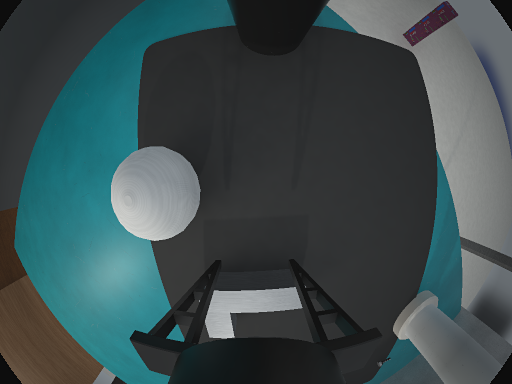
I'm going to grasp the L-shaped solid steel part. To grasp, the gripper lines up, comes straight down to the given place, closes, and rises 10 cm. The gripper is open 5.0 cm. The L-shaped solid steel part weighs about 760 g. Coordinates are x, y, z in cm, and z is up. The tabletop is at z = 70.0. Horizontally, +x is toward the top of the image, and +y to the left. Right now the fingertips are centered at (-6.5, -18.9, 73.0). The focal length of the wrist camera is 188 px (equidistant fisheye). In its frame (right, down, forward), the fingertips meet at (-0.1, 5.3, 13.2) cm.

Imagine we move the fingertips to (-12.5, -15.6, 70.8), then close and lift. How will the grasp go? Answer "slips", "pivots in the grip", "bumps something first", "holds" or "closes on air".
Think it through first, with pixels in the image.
Open fingertips: (197, 301) and (246, 304)
Their height above the table: 0.8 cm
Way in: clear.
The fingers overlap it by 2.2 cm from their tips.
Width at the pads: 2.5 cm
Once gripped, the pads press on it head-on.
Weight: about 760 g
Center of mass: (241, 299), 2.4 cm horizontally from the middle of where it's gripped
The pads can hold that.
Answer: holds

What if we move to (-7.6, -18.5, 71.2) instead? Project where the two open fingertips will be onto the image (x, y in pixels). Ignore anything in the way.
(221, 263) and (279, 263)
